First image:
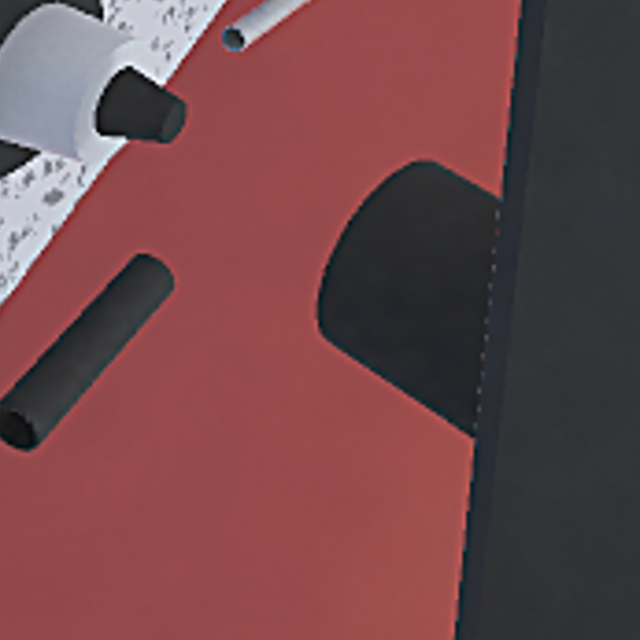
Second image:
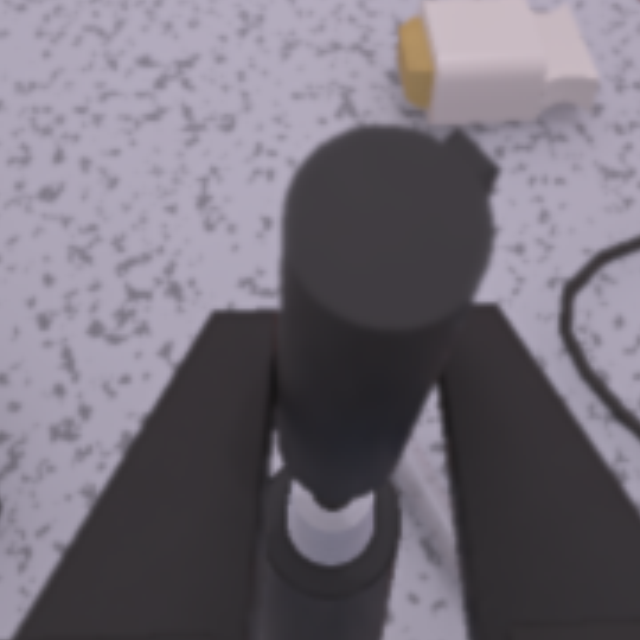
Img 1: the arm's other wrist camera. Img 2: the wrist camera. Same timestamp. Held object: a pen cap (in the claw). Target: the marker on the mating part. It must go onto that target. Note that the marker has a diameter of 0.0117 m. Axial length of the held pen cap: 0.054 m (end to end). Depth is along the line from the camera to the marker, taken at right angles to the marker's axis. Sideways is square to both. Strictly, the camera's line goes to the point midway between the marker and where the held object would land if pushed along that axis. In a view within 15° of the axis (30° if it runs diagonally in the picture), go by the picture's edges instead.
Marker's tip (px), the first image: (174, 122)
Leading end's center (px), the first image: (382, 249)
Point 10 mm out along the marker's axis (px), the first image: (284, 162)
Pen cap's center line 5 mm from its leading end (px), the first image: (436, 282)
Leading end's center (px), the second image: (340, 427)
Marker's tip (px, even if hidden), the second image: (334, 468)
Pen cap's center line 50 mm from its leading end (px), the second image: (382, 245)
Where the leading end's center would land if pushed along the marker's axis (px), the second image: (333, 516)
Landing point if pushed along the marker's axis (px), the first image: (131, 155)
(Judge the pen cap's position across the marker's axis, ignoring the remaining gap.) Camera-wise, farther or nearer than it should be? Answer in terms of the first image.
Nearer
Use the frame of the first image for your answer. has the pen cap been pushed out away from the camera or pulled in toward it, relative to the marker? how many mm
pulled in toward the camera, 4.5 mm
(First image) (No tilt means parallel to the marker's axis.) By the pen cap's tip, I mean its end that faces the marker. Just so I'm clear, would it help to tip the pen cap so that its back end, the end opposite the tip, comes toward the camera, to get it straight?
No
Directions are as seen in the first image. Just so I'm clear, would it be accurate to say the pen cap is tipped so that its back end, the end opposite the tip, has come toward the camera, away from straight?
Yes
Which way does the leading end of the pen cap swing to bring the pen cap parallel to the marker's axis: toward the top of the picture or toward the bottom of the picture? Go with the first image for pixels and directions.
Down
